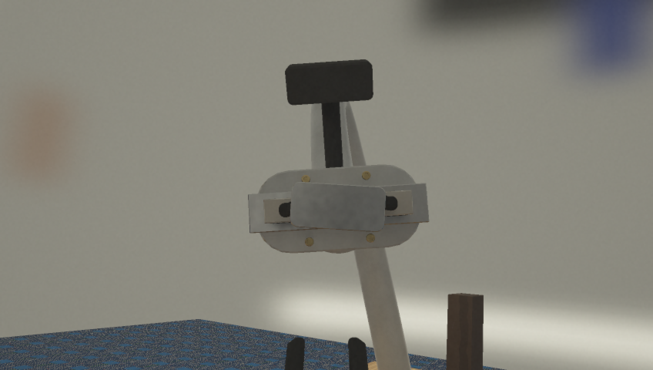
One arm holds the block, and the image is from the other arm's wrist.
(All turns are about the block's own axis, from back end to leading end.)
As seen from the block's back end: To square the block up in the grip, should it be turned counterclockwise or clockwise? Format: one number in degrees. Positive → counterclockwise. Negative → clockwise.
-7.2
